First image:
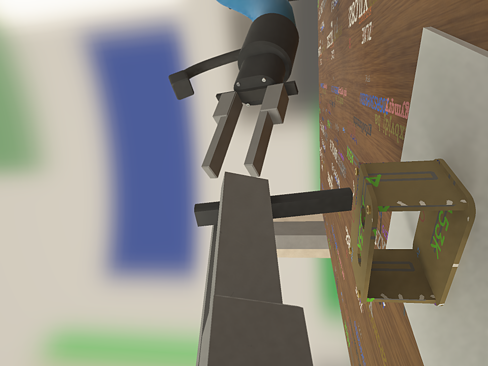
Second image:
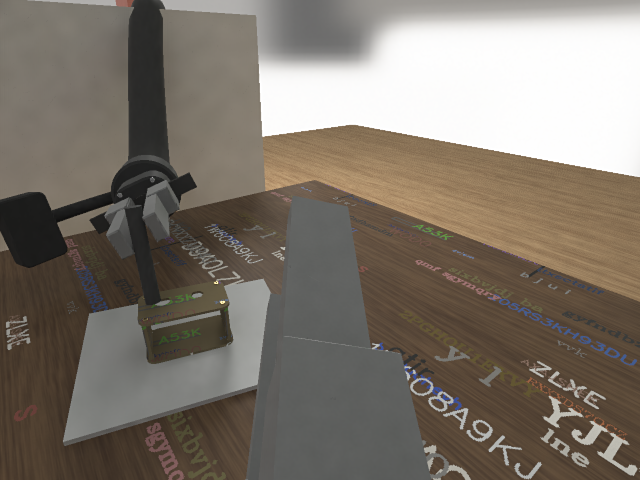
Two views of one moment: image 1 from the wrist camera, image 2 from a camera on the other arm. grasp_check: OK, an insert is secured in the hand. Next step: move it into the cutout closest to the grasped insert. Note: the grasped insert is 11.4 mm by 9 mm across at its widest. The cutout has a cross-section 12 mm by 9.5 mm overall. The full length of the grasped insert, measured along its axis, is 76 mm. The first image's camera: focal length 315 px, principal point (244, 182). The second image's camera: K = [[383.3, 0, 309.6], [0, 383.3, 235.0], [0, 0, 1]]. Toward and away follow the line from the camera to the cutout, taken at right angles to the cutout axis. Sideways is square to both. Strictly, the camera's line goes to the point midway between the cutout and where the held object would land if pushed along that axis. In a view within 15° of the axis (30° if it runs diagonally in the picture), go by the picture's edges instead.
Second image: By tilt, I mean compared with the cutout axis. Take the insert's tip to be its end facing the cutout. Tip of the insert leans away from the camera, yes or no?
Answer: No
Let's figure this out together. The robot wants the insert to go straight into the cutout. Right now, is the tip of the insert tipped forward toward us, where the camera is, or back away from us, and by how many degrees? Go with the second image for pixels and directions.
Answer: Forward toward us, 9 degrees.
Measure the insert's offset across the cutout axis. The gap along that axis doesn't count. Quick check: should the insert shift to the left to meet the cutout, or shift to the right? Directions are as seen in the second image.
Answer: It should shift to the right.
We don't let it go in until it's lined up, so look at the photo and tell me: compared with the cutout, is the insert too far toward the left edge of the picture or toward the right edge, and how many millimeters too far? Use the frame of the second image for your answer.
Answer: Toward the left edge, 7 mm
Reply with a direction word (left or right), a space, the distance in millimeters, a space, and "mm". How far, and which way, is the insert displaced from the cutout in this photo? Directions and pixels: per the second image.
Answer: left 7 mm
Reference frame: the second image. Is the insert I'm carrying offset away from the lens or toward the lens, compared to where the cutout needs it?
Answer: It's offset toward the lens.
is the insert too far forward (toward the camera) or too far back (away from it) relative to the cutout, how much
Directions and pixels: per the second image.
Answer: too far forward, 6 mm
